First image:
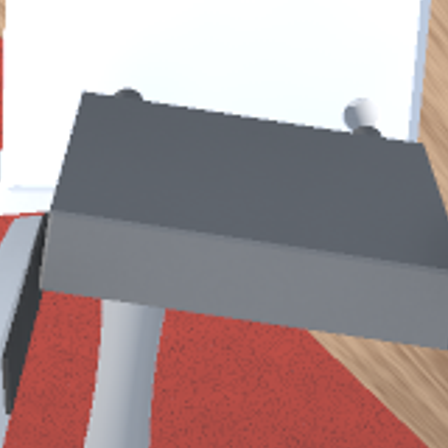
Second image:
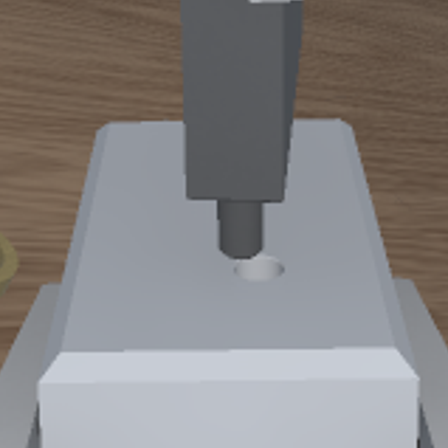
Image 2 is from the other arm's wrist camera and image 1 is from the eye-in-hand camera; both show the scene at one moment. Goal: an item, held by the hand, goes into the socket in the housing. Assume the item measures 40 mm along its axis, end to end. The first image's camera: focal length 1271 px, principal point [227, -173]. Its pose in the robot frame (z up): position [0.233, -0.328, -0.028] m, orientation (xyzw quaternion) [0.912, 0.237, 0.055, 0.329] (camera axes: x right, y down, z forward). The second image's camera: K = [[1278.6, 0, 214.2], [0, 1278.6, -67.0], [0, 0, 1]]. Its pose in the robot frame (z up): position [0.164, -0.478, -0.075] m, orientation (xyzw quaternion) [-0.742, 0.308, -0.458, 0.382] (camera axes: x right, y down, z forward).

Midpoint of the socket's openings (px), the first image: [244, 112]
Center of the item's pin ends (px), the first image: [247, 120]
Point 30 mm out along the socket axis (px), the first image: [263, 221]
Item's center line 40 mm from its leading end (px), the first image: [252, 280]
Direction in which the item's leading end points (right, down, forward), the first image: [0.00, -0.20, 0.98]
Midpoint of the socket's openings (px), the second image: [253, 197]
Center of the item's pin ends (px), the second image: [253, 174]
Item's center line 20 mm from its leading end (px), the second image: [251, 10]
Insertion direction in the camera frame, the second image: [0.02, 0.97, 0.24]
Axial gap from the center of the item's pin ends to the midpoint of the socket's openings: 2.8 mm
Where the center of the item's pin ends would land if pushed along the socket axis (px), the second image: [253, 196]
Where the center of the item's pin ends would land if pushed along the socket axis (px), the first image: [245, 112]
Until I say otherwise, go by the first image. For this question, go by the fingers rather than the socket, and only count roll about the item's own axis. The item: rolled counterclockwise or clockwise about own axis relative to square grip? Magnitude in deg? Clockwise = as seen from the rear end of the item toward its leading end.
Clockwise, 11 degrees
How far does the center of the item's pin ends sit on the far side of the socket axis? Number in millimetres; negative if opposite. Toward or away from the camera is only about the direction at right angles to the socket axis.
0.0
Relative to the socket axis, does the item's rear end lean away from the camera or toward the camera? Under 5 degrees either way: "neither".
neither
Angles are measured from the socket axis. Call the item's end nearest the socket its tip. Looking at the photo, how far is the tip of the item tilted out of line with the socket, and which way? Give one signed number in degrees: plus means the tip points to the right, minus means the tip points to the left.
3°
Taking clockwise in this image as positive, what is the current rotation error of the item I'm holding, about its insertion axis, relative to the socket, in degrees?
+6°
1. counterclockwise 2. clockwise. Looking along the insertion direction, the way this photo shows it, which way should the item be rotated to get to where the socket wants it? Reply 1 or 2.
1
